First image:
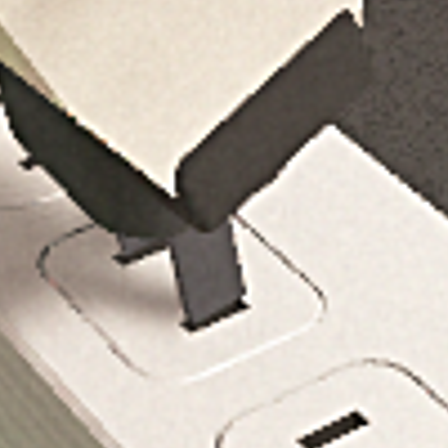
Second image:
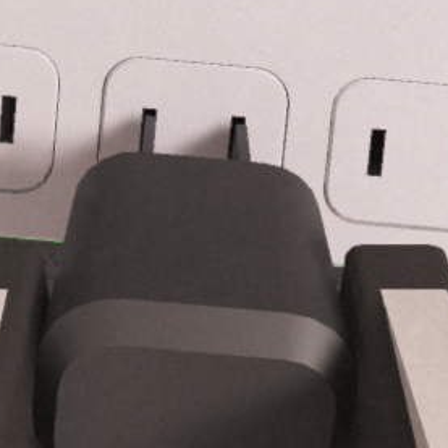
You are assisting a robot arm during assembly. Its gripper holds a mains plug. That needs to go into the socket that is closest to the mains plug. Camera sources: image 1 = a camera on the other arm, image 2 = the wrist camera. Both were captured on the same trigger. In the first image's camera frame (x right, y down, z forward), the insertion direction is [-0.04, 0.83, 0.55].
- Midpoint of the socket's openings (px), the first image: (180, 281)
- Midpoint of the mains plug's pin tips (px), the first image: (182, 273)
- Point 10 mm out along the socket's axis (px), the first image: (177, 201)
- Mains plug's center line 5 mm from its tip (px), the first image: (174, 237)
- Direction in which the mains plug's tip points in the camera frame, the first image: [0.08, 0.76, 0.65]
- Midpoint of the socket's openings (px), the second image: (192, 136)
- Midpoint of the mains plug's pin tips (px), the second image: (194, 138)
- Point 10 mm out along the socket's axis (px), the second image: (191, 167)
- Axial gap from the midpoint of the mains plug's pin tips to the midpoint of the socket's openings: 1.2 mm
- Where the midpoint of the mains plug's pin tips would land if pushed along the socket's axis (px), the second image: (194, 135)
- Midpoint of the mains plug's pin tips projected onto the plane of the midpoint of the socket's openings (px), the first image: (183, 282)

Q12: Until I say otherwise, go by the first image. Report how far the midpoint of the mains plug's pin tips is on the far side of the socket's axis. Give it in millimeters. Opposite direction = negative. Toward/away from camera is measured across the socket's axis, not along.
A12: -0.2

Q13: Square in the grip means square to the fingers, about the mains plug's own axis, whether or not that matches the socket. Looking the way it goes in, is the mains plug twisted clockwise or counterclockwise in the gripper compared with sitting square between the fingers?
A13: It's twisted clockwise in the gripper.

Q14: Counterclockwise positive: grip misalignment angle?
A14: -6°

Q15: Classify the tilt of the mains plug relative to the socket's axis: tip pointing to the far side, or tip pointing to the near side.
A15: Far side

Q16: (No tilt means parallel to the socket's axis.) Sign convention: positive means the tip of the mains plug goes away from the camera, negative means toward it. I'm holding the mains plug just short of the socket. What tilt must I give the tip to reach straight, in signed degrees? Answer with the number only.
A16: -6

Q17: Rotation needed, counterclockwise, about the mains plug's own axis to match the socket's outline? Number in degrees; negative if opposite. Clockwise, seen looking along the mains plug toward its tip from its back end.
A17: 1

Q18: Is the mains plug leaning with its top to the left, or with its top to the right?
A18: Top to the left

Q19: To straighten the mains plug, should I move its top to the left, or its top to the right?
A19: Top to the right
